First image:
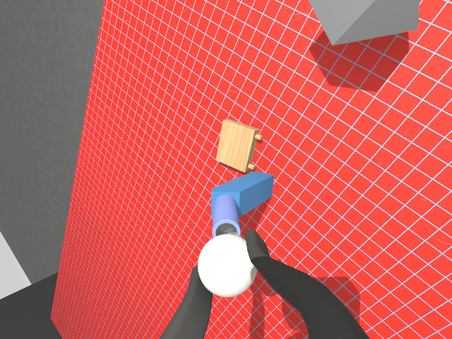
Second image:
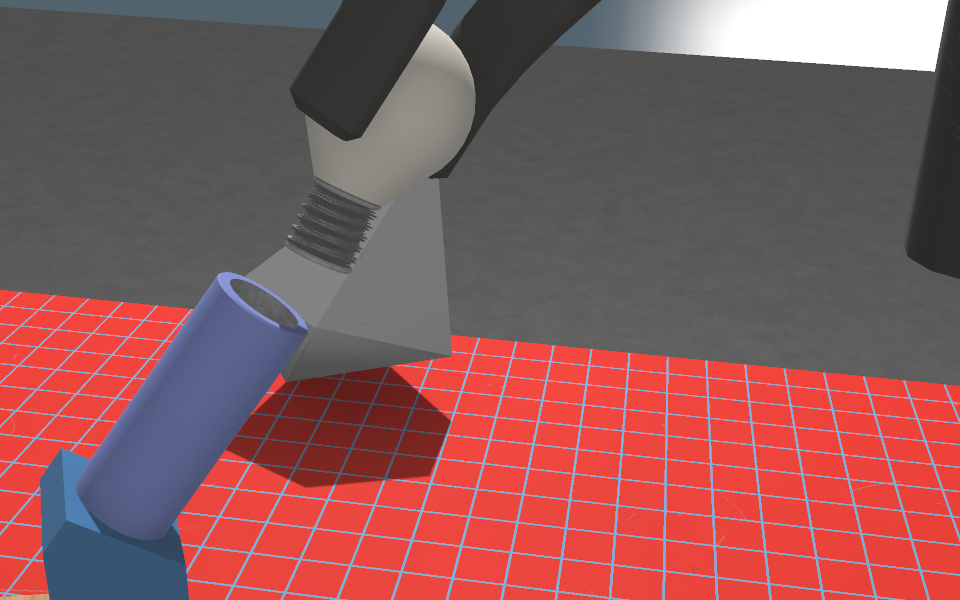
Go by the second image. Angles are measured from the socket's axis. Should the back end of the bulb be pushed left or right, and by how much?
Right, 11°
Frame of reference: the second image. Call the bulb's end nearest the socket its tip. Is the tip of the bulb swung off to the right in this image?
Yes.
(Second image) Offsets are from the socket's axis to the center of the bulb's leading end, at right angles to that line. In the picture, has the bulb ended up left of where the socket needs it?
No
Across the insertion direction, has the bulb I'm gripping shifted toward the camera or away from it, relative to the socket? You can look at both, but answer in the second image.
It has shifted away from the camera.
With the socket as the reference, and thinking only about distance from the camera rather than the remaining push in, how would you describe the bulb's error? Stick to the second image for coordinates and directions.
Further from the camera than the target
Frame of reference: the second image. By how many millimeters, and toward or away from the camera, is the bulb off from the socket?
2 mm away from the camera.
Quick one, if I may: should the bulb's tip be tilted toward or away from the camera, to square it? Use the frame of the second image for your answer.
Away
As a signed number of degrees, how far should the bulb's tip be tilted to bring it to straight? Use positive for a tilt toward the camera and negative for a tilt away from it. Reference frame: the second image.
-6°
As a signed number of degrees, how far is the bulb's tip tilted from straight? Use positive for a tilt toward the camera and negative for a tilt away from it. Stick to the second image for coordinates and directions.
+6°
